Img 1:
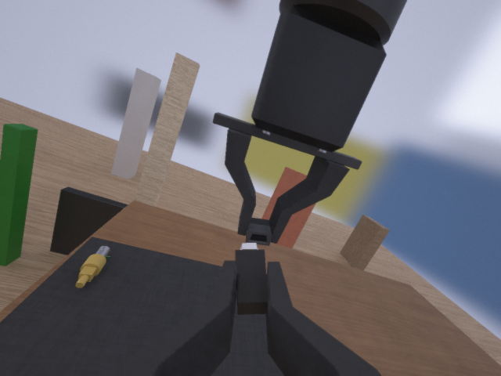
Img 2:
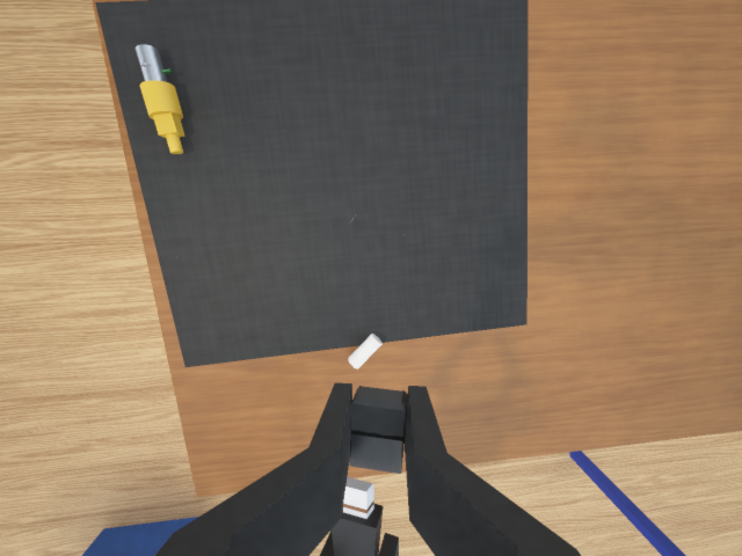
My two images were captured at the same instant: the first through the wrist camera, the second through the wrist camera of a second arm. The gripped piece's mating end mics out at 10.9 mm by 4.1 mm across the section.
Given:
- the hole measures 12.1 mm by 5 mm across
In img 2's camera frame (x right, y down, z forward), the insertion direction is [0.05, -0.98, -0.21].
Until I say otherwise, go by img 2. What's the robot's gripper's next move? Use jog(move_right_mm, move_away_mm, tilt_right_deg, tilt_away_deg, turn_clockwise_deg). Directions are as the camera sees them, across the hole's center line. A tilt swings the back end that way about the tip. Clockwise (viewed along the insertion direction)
jog(6.5, -0.8, -2, 0, 8)
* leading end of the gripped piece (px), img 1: [249, 245]
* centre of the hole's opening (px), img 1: [258, 238]
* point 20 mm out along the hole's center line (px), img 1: [260, 255]
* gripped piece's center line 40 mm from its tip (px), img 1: [252, 295]
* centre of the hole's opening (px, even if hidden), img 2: [377, 458]
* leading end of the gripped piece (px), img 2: [356, 484]
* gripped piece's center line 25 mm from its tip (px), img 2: [357, 543]
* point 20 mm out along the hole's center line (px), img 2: [374, 508]
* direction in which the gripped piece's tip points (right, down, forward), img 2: [0.01, -0.98, -0.20]
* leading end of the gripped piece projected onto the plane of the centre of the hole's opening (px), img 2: [357, 456]
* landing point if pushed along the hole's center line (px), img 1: [249, 236]
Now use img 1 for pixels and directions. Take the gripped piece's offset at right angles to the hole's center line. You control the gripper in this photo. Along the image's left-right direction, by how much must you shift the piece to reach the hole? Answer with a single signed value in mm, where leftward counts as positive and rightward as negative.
-6.4 mm
